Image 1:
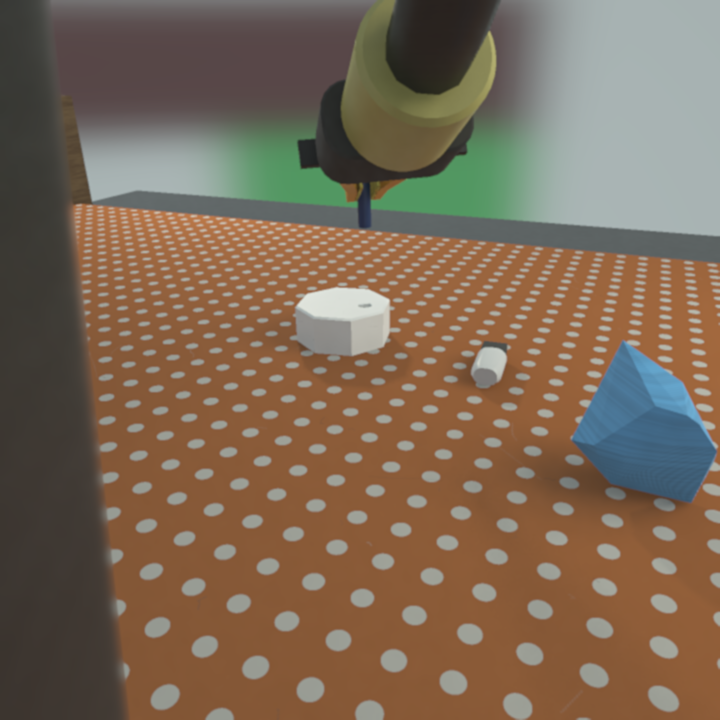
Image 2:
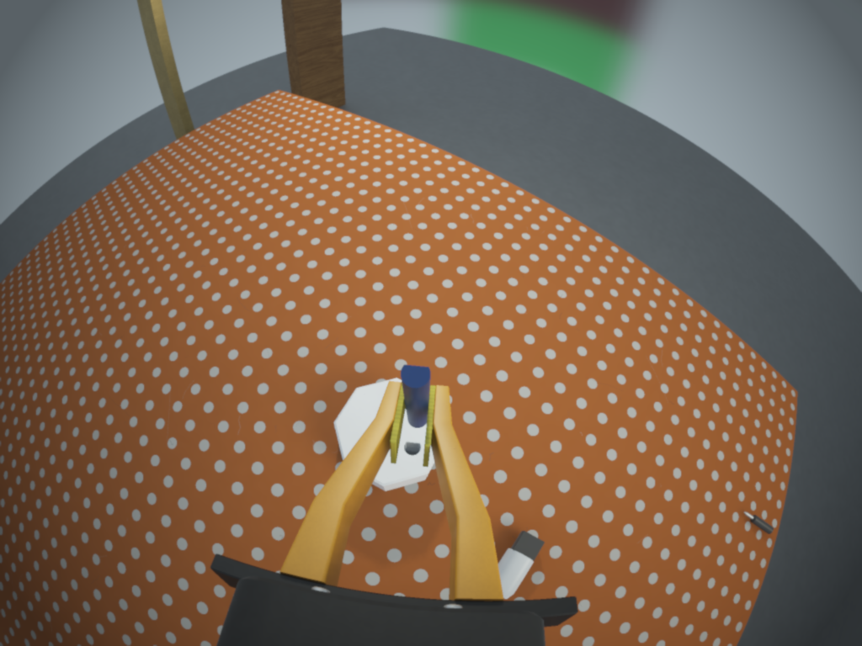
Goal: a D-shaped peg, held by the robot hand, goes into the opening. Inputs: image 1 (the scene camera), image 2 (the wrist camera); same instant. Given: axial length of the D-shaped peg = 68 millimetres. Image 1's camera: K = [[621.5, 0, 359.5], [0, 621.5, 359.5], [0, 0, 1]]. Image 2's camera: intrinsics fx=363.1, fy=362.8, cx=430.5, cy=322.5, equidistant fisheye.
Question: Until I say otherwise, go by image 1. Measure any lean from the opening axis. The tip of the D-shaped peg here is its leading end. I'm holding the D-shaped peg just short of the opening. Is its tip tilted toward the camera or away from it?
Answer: Away from the camera.
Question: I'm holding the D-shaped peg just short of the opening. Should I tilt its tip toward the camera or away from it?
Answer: Toward the camera.
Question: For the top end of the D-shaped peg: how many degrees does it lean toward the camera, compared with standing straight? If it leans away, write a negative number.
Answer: +5°
